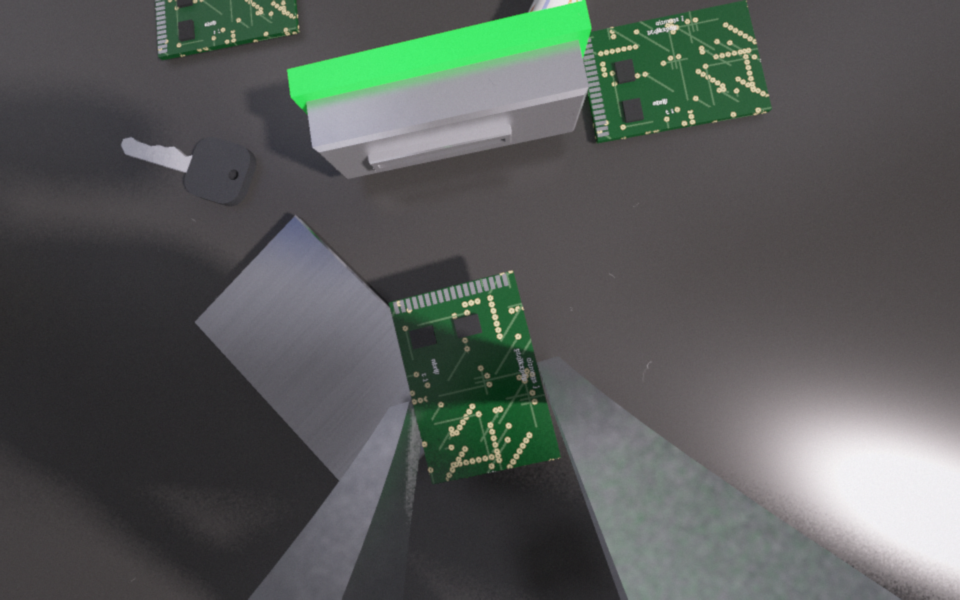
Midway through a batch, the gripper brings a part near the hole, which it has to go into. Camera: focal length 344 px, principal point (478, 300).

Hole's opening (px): (441, 153)
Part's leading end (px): (450, 286)
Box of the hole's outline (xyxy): [377, 138, 505, 168]
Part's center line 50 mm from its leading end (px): (490, 450)
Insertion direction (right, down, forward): [-0.17, -0.98, 0.09]
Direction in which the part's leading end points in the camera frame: [-0.24, -0.97, 0.04]
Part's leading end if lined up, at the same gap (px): (463, 282)
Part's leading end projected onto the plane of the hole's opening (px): (429, 161)
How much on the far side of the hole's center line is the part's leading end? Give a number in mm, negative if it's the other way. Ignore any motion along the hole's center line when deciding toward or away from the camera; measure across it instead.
3.4
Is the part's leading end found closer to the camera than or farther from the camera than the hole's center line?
Farther
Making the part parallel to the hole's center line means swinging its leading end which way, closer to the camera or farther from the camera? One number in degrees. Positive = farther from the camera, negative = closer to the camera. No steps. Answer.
3
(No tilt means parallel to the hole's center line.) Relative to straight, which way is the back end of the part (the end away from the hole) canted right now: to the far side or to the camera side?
Far side
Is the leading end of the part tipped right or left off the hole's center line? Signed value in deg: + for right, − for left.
-4
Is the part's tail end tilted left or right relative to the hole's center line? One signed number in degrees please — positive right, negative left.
4
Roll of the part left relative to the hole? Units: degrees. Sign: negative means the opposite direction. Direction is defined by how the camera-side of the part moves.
1
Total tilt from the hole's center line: 5°
